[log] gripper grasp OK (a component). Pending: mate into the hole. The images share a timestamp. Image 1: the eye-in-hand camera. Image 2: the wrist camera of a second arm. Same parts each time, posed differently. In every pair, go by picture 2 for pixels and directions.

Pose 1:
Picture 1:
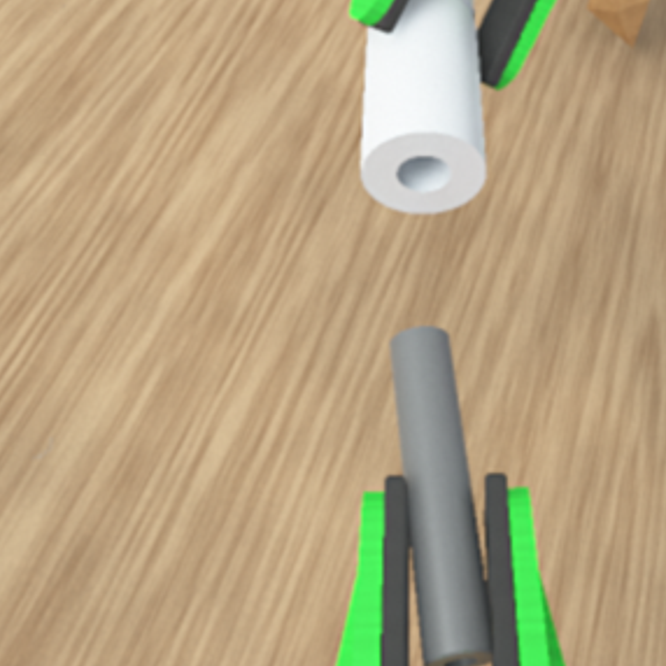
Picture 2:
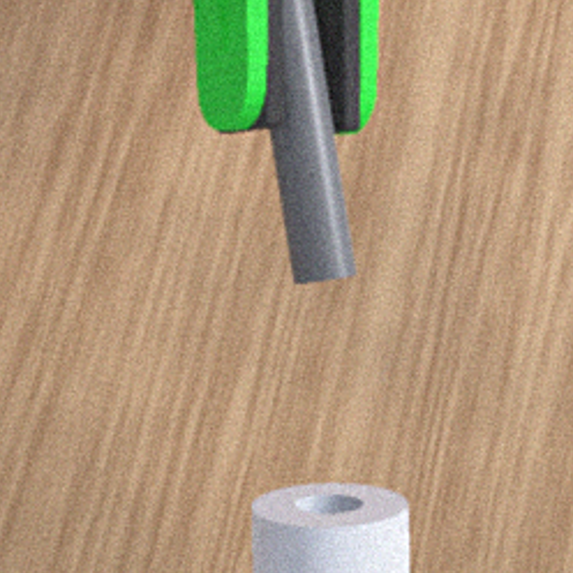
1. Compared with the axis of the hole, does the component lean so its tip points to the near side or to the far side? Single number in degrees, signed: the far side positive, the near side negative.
0

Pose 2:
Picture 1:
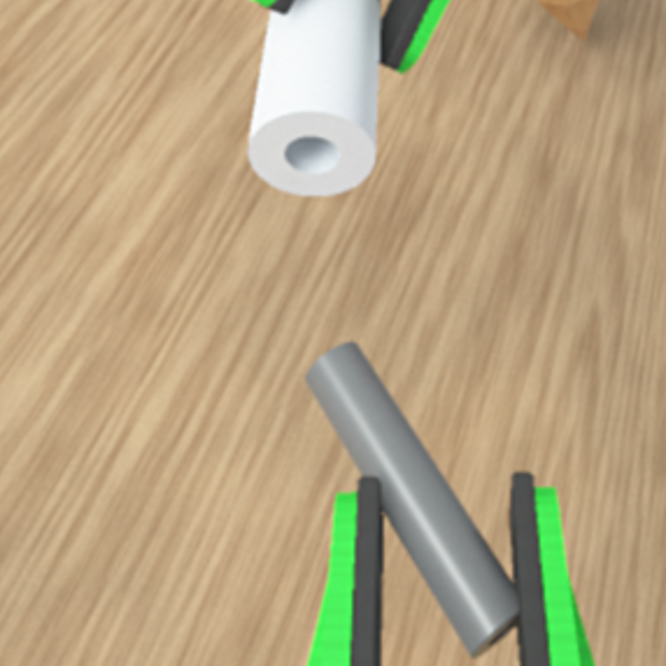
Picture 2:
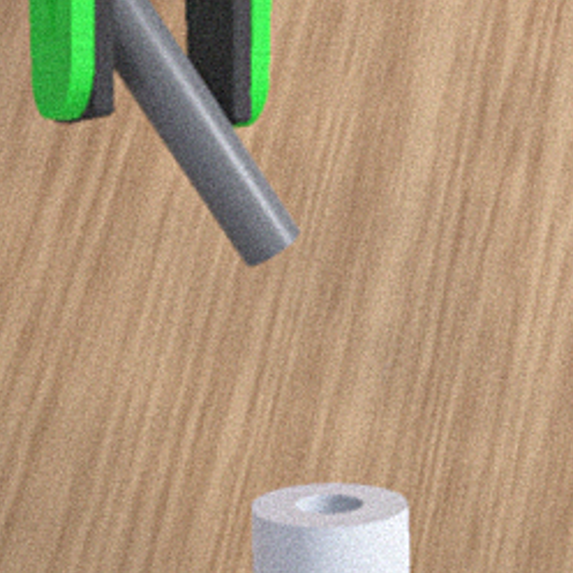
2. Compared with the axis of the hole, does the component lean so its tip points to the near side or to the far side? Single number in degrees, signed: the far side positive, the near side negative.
14

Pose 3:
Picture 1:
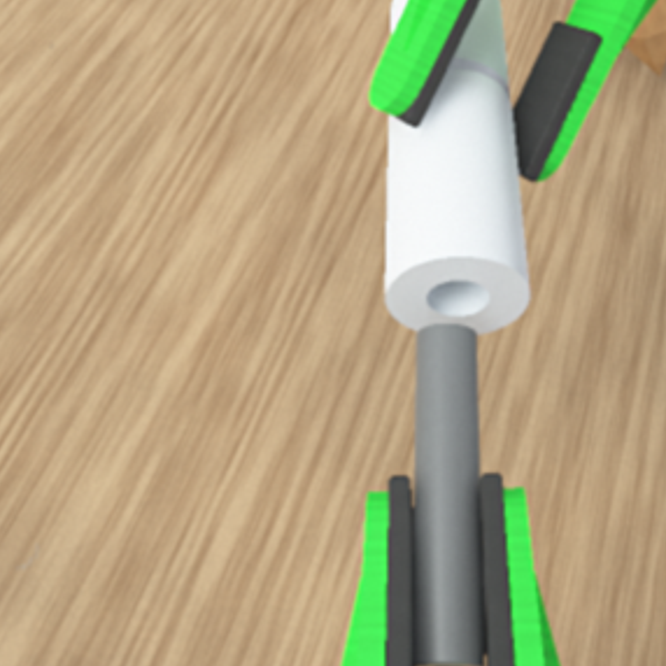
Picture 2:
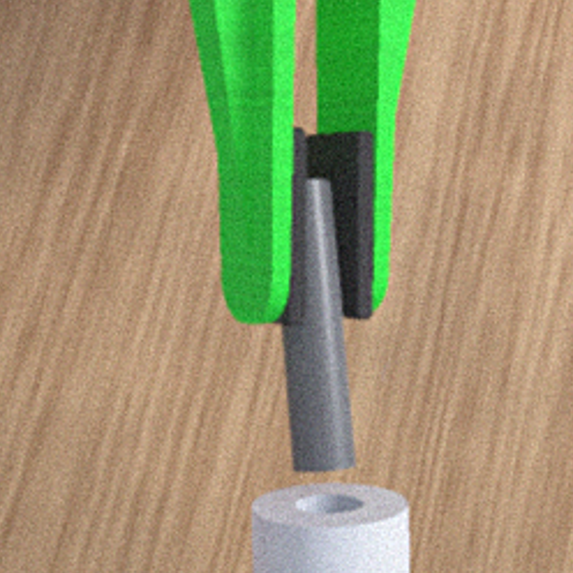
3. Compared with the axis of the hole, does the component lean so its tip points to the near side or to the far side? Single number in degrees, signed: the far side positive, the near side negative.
-8

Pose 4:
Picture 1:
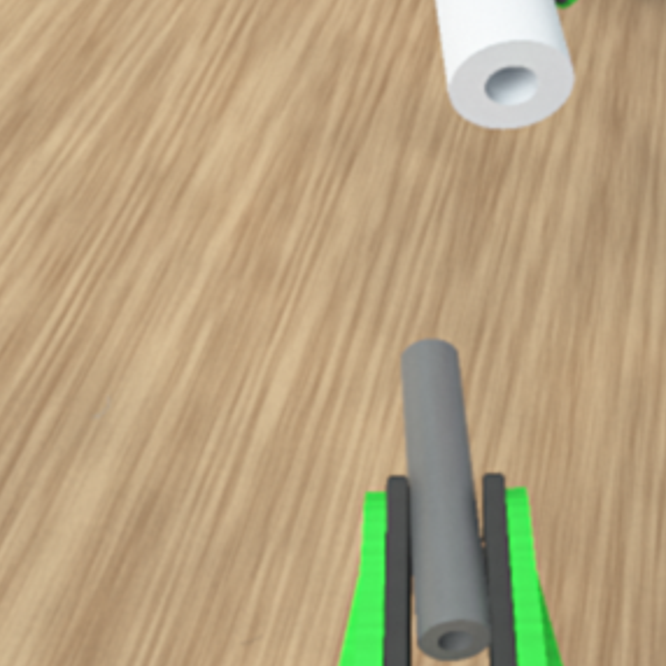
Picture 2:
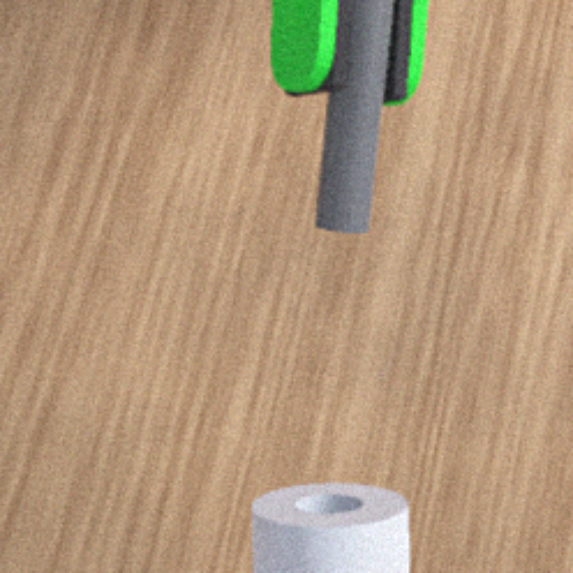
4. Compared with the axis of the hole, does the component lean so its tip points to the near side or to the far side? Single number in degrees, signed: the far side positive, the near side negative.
8
